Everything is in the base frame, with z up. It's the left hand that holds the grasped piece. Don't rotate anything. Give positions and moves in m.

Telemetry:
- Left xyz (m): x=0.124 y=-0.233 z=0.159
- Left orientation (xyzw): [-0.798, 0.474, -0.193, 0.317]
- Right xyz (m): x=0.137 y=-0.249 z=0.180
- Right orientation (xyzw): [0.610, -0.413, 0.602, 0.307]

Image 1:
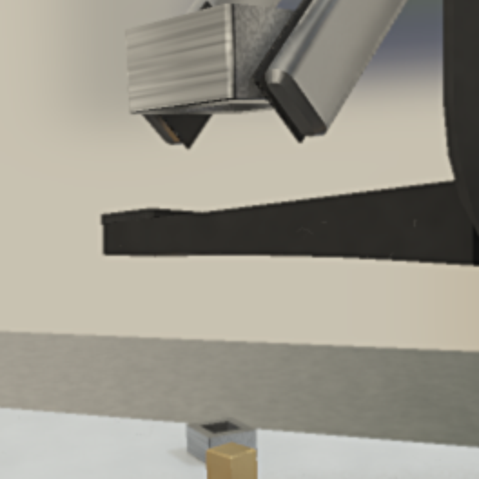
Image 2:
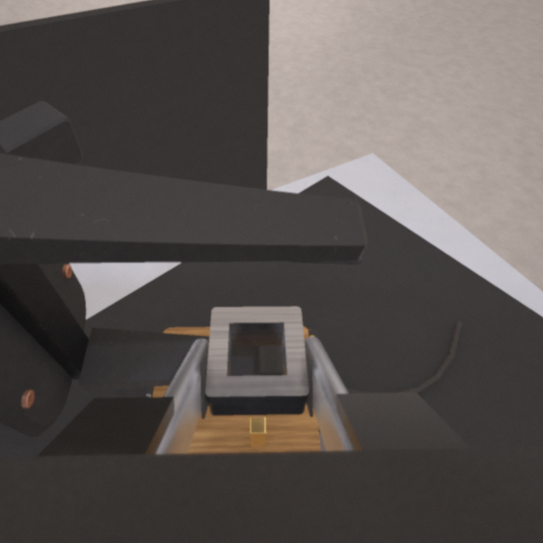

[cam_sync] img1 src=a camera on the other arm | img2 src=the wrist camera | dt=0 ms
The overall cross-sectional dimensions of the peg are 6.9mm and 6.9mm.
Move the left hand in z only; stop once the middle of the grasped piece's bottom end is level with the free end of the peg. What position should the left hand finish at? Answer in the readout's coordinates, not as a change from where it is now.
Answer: x=0.124 y=-0.233 z=0.095
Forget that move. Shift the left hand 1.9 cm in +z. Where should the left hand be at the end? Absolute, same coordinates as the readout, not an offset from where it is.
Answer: x=0.124 y=-0.233 z=0.178
